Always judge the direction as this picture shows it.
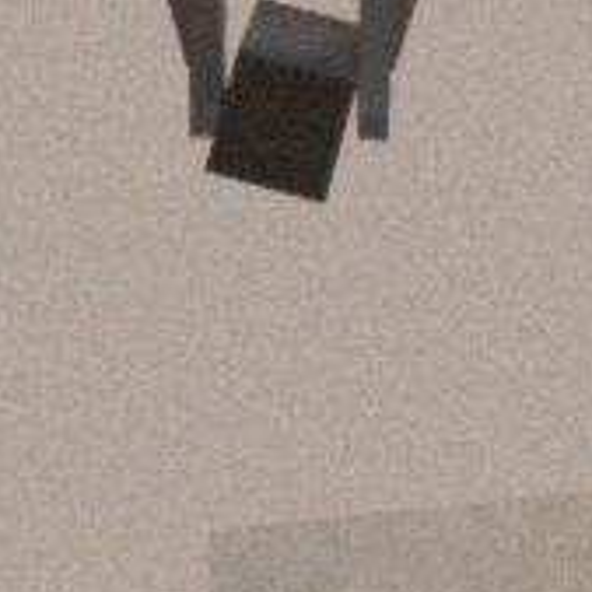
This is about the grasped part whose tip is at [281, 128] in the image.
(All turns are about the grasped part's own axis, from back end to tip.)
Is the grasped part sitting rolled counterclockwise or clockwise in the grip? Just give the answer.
Clockwise
